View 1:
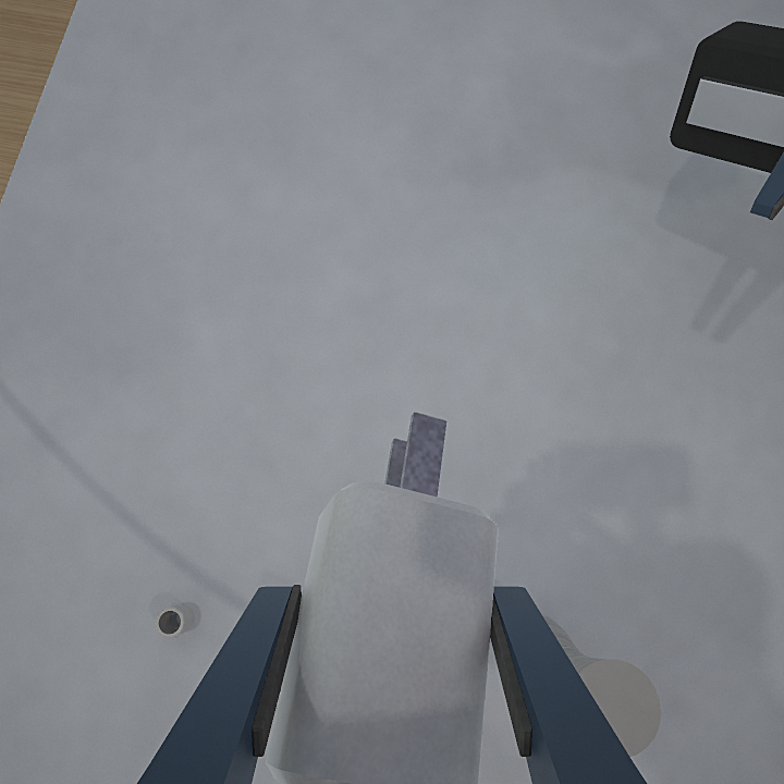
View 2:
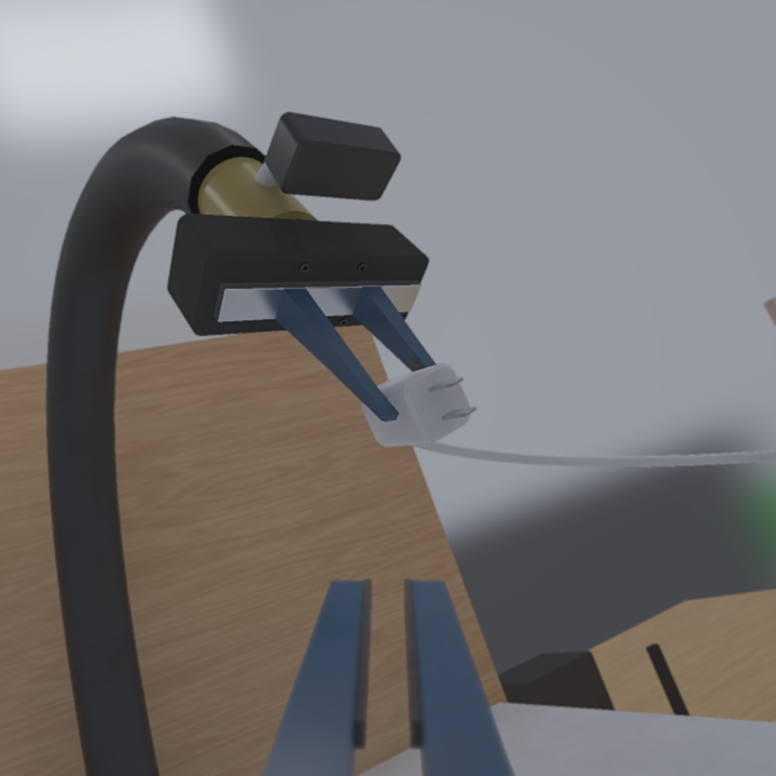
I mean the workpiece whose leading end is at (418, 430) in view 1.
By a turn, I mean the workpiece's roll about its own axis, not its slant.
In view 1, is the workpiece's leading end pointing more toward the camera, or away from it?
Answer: away
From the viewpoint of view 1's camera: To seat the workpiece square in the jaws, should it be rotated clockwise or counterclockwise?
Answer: counterclockwise
